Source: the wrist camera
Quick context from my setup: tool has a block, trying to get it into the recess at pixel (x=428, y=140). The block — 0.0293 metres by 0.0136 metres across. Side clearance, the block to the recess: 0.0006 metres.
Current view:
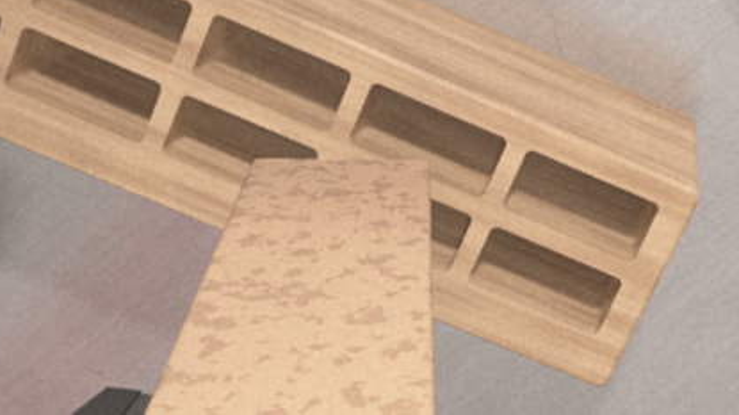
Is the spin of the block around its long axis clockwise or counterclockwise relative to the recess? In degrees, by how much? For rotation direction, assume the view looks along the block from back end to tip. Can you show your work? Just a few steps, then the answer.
Across its tip, its midline runs from (255, 195) to (423, 195)
Matched to the recess, that would run from (261, 170) to (417, 220)
So it's rolled about 19° counterclockwise
So: 19 deg counterclockwise
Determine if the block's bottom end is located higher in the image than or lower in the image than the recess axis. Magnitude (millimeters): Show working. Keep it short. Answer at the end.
Tip at (341, 195), recess at (428, 140)
Gap along the axis ≈ 37.0 mm
Pushed straight in, it lands at (396, 116)
Its miss has a component of 24.1 px up in the image
Scale that way ≈ 4.55 px/mm
Offset = 24.1 / 4.55 = 5.3 mm
So: 5.3 mm higher
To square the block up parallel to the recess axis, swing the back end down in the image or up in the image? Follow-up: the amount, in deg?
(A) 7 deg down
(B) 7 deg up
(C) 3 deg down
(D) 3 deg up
C
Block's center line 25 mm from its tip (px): (329, 259)
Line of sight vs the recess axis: 26 deg
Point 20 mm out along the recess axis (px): (403, 182)
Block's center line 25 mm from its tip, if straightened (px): (289, 269)
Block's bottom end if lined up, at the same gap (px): (378, 224)
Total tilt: 14 deg
